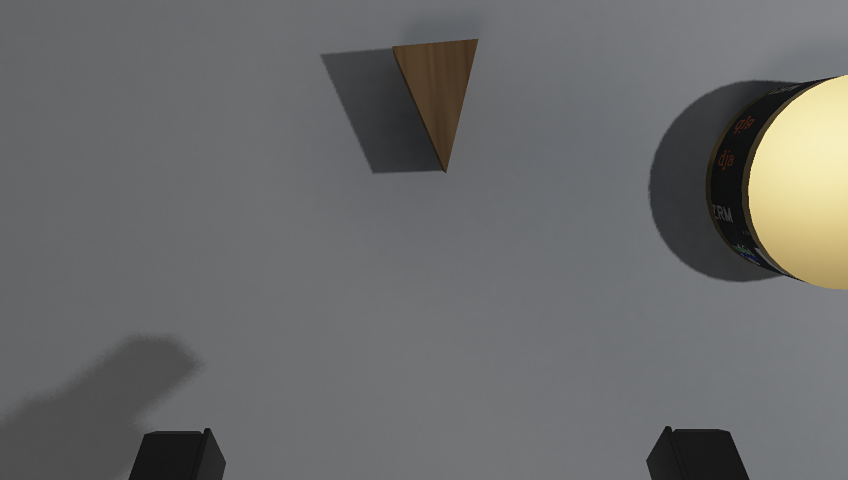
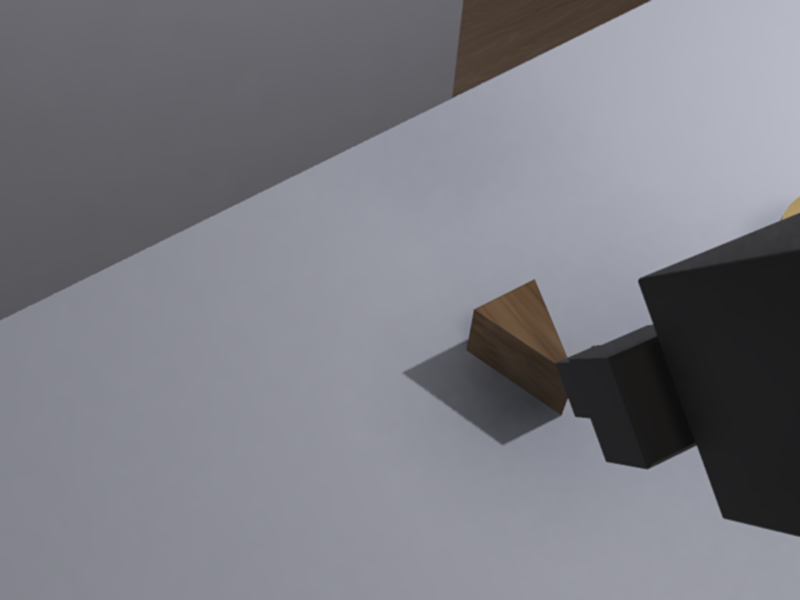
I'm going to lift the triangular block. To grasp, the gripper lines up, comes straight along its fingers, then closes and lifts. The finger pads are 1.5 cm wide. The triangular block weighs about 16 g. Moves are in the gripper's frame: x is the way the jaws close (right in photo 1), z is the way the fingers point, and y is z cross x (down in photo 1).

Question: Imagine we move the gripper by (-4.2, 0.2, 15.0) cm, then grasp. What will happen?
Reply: A finger hits the triangular block on the way in.

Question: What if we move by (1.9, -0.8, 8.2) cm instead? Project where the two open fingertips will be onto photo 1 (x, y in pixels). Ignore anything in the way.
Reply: (342, 179) and (646, 180)

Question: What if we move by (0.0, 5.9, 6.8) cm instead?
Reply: (300, 348) and (555, 347)

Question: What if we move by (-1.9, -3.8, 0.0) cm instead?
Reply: (54, 335) and (606, 334)

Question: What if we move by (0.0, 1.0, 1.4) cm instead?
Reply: (242, 410) and (626, 409)

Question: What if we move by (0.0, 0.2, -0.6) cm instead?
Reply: (213, 478) and (660, 476)

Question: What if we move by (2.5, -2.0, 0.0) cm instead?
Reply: (330, 394) and (814, 393)

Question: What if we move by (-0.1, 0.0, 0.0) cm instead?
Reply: (212, 445) and (648, 443)
